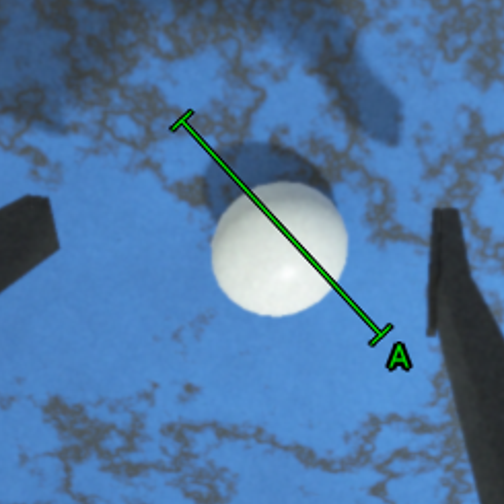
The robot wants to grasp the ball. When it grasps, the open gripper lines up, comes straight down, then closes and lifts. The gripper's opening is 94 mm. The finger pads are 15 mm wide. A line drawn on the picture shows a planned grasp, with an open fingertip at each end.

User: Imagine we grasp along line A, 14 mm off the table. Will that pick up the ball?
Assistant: Yes
